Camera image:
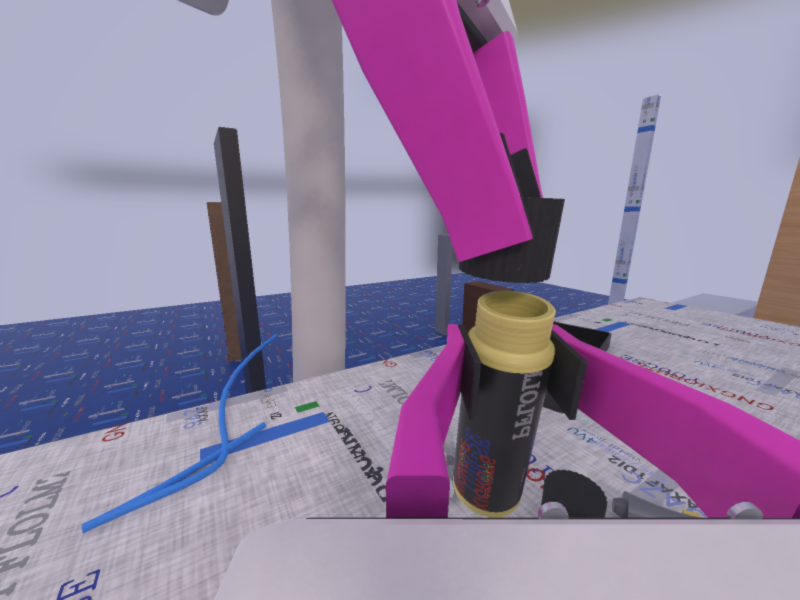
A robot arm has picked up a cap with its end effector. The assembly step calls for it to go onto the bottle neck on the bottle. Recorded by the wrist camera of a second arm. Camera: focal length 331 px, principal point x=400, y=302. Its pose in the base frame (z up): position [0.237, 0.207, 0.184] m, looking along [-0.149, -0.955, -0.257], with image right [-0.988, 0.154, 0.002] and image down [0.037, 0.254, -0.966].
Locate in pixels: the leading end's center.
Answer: x=502, y=271
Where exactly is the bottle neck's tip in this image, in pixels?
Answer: x=515, y=303
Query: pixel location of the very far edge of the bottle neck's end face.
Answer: x=516, y=291
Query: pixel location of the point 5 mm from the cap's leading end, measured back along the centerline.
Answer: x=504, y=258
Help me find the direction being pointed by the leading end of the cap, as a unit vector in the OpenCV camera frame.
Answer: [-0.04, 0.95, 0.32]
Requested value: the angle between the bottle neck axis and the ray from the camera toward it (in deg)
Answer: 67 deg
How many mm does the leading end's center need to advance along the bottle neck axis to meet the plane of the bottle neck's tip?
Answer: 11 mm
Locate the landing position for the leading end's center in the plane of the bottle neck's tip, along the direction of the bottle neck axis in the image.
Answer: x=499, y=298
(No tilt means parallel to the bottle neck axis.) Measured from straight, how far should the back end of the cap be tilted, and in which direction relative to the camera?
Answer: 6°, toward the camera
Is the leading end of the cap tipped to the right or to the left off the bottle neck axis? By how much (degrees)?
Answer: 0 deg
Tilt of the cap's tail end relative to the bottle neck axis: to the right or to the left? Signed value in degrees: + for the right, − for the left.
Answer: 0
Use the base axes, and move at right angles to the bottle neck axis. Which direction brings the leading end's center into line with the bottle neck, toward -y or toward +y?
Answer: +y
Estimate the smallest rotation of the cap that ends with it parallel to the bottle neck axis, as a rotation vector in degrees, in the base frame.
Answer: [-5, 3, 0]
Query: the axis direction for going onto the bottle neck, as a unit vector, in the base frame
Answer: [-0.02, -0.16, -0.99]
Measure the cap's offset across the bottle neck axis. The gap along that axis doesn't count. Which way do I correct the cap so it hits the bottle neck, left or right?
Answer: right
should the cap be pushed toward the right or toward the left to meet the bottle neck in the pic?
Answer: toward the right
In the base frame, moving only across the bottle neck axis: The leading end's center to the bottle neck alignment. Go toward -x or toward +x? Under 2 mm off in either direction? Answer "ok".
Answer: -x
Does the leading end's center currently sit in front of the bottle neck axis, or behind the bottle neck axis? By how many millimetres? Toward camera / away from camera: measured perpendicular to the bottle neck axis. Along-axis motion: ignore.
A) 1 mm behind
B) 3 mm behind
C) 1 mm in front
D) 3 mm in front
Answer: B
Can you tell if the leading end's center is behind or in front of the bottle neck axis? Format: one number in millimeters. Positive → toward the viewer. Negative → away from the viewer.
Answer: -3
